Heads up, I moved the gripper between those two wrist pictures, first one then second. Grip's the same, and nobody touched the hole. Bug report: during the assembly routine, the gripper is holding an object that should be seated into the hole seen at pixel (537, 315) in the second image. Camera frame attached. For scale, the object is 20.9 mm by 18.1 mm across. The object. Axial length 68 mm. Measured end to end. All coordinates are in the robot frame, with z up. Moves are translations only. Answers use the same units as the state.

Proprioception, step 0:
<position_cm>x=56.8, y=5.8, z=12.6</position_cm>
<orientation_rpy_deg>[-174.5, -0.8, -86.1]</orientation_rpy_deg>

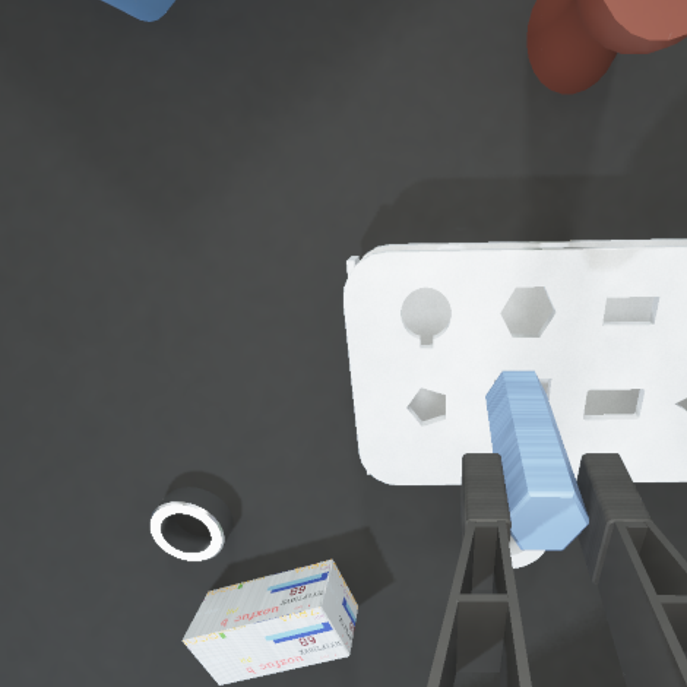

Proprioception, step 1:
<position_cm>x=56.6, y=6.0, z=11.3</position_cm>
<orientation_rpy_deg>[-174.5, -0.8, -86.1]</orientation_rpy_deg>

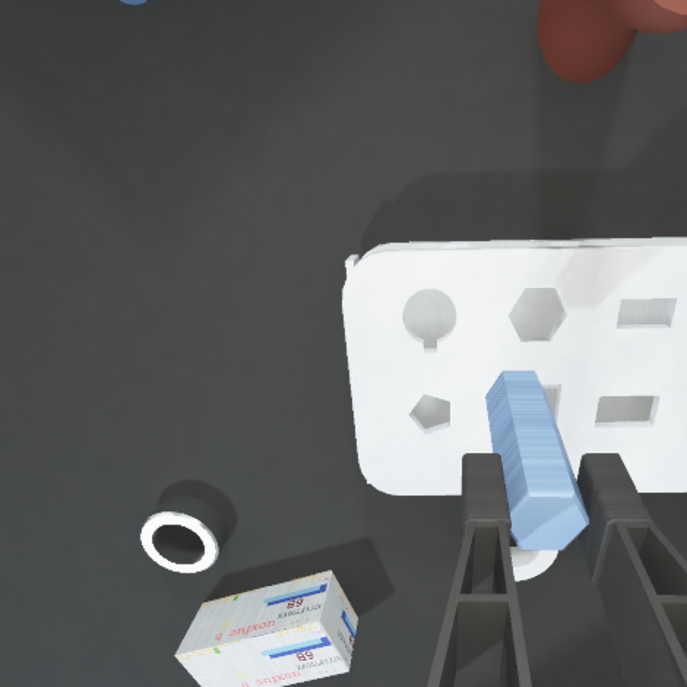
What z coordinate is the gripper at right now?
11.3
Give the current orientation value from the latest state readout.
[-174.5, -0.8, -86.1]
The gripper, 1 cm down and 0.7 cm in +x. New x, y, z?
x=57.3, y=6.0, z=10.3
